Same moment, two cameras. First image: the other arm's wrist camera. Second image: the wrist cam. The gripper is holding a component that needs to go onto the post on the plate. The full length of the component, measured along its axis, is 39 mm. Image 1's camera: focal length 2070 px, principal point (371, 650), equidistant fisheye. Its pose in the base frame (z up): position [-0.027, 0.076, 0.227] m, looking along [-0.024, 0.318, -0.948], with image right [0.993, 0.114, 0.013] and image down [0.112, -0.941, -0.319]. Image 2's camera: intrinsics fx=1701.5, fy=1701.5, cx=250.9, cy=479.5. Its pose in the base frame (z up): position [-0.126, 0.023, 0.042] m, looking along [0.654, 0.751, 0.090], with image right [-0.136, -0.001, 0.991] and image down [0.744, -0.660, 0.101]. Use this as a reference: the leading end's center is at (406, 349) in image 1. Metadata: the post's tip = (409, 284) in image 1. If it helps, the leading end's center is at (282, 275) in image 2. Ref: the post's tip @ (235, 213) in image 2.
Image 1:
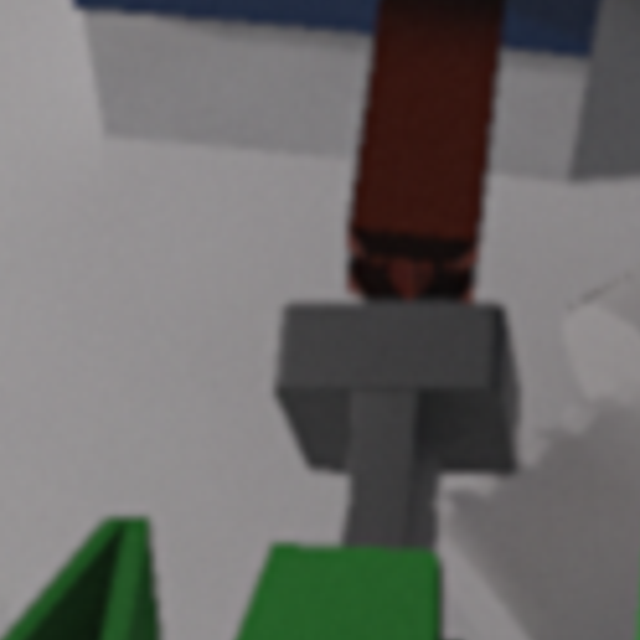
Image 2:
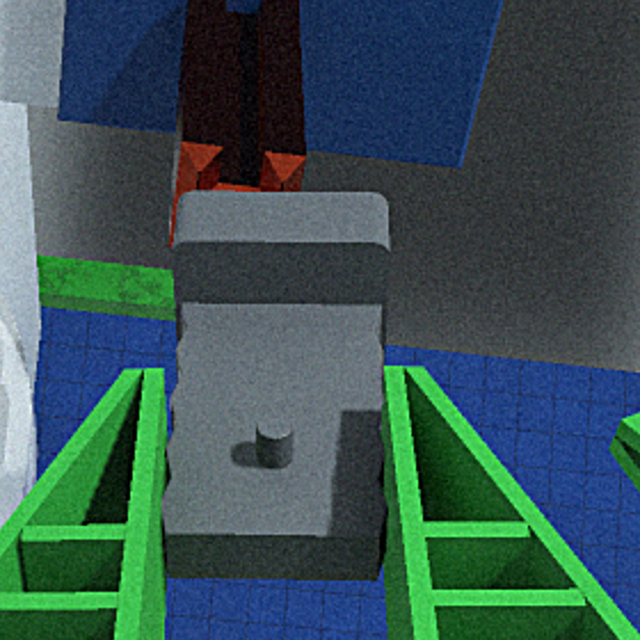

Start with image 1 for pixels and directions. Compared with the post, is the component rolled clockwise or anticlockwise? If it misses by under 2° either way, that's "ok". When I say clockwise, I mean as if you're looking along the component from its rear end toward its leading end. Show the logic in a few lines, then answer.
Across its leading end, its midline runs from (298, 348) to (514, 350)
Matched to the post, that would run from (297, 341) to (515, 357)
So it's rolled about 9° anticlockwise
Answer: Anticlockwise
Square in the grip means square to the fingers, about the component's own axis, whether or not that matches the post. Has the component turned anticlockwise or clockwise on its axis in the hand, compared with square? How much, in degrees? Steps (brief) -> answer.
Across its leading end, its midline runs from (298, 348) to (514, 350)
Square in the fingers, that would run from (298, 348) to (514, 350)
So it's rolled about 0°
Answer: 0°
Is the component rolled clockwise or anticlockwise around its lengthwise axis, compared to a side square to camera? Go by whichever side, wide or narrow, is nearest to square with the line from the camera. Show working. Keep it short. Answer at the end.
Across its leading end, its midline runs from (298, 348) to (514, 350)
Square to the camera, that would run from (297, 341) to (514, 357)
So it's rolled about 9° anticlockwise
Answer: Anticlockwise
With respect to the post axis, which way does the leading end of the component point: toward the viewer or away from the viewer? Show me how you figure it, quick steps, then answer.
If it were straight, the component would be seen about 63° from end-on
It's seen about 65° from end-on
Its rear end leans 65 - 63 = 2° away from the viewer, so its leading end points toward the viewer
Answer: Toward
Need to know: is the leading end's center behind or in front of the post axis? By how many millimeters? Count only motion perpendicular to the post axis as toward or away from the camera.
In front, 4.8 mm
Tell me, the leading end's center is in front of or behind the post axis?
In front
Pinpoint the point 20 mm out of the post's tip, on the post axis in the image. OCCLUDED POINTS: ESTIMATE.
(386, 475)
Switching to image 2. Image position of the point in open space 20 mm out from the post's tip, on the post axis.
(234, 329)
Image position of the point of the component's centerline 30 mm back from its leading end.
(275, 485)
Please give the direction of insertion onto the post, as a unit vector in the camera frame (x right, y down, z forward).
[0.00, -0.66, 0.75]
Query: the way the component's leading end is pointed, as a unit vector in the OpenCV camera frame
[0.04, -0.69, 0.73]
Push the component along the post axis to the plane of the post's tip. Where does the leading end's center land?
(281, 223)
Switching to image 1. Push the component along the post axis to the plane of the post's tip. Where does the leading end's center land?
(416, 260)
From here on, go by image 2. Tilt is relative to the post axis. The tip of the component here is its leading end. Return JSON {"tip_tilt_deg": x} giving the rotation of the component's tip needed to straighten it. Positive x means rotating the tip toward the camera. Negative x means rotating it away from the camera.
{"tip_tilt_deg": -2}
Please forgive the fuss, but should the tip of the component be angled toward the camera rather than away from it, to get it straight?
No
